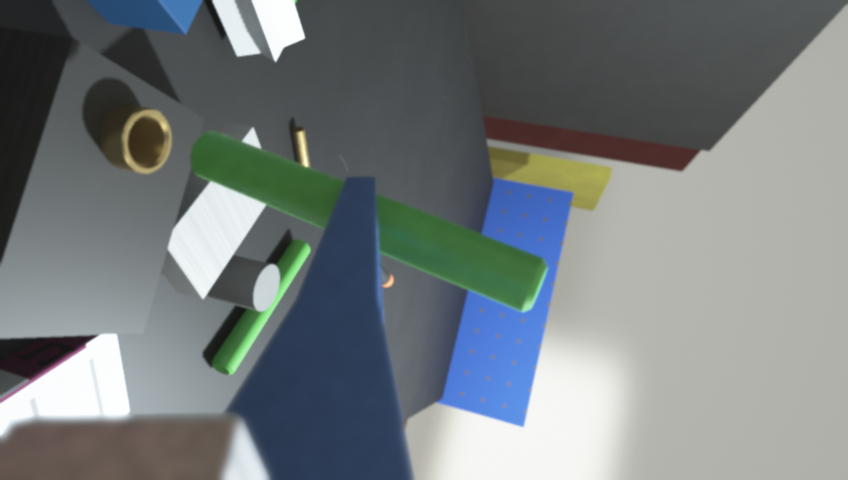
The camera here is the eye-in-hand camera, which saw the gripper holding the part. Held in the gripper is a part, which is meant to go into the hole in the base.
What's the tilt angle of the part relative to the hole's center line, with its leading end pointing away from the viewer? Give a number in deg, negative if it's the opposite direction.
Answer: 3.5

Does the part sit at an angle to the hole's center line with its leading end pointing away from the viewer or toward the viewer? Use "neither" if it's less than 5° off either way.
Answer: neither
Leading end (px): (204, 152)
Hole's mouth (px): (149, 141)
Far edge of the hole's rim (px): (166, 144)
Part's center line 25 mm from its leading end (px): (286, 185)
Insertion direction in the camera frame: [-0.95, -0.21, 0.22]
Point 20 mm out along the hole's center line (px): (216, 154)
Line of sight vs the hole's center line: 48.5°
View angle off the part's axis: 50.5°
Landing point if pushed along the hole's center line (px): (149, 141)
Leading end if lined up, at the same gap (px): (204, 152)
